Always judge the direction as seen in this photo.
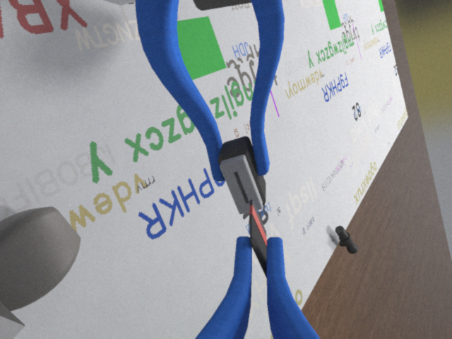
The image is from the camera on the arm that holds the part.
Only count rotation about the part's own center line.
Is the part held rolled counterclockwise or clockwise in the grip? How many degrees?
Counterclockwise, 20 degrees
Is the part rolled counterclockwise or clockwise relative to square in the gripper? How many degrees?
Counterclockwise, 20 degrees
